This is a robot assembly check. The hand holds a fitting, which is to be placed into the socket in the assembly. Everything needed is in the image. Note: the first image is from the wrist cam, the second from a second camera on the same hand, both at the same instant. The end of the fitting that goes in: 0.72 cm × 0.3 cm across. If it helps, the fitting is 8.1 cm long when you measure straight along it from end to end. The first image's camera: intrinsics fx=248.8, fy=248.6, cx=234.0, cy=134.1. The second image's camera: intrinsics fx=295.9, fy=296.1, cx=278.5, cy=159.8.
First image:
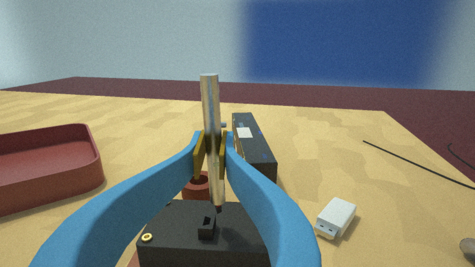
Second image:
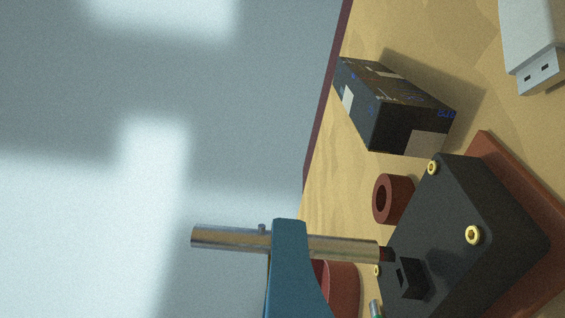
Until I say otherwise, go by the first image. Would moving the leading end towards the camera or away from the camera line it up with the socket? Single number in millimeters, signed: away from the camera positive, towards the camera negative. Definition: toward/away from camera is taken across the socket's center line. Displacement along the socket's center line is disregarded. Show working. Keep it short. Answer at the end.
The first image: leading end at (218, 210), socket at (207, 220)
The second image: leading end at (393, 253), socket at (400, 276)
Let g be the gap along the axis, d the offset away from the first image's camera, and s the offset to the right in the first image
s ≈ 7.1 mm
In the first image it looks 5.6 mm out along the axis: 0.77 g + 0.64 d - 0.02 s = 5.6
In the second image it looks -8.5 mm across the axis (down is positive): -0.71 d - 0.71 s = -8.5
Solving: g = 3.4 mm, d = 4.9 mm
Answer: -4.9
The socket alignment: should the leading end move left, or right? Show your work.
Leading end at (218, 210), socket at (207, 220)
Gap along the axis ≈ 3.4 mm
Pushed straight in, it lands at (218, 214)
Its miss has a component of 11.9 px right
Scale that way ≈ 1.68 px/mm
Offset = 11.9 / 1.68 = 7.1 mm
Answer: left
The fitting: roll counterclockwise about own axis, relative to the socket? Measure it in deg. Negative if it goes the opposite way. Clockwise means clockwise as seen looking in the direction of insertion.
18
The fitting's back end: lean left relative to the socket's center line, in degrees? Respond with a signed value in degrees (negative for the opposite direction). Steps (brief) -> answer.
Leading end at (218, 210)
50 mm back along its center line: (212, 132)
If it were straight, that would be at (216, 132)
The difference has a component of 3.6 px left
At about 1.88 px/mm, that's 3.6 / 1.88 = 1.9 mm
Its back end leans asin(1.9 / 50) = 2° that way, so its leading end points right
Answer: 2
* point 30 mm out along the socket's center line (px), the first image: (204, 176)
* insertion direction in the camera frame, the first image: [0.00, 0.93, 0.36]
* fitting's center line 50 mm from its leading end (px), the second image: (269, 242)
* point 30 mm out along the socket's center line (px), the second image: (326, 268)
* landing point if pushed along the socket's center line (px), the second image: (401, 254)
